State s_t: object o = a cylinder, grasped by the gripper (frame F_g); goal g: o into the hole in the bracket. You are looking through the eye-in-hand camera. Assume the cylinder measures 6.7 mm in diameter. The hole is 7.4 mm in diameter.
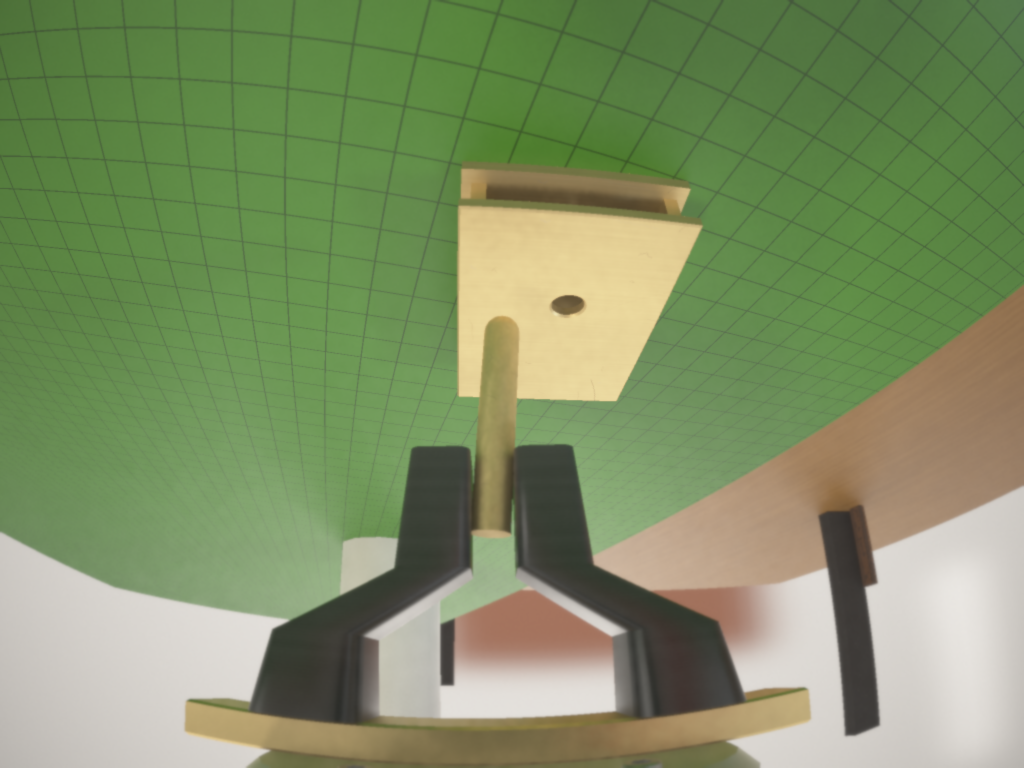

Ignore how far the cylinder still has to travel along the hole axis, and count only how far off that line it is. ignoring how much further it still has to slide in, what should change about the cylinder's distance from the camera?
make it farther
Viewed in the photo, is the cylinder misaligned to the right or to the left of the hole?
Left
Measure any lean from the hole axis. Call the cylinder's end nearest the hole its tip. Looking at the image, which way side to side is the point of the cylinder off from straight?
Right
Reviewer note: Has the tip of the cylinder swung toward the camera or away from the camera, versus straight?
The tip has swung 2° toward the camera.
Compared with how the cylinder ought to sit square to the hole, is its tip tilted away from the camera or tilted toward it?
Toward it
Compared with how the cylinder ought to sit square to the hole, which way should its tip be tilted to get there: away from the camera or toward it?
Away from the camera
